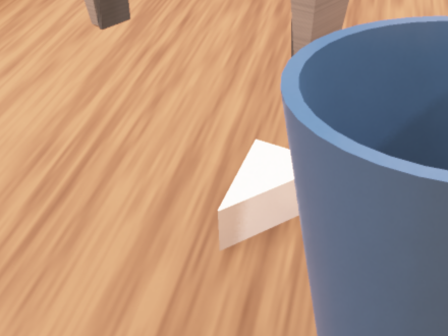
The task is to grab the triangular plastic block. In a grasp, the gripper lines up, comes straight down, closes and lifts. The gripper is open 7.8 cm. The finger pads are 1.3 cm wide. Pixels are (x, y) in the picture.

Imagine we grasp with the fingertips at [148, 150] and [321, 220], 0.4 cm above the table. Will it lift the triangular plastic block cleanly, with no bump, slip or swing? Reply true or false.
true
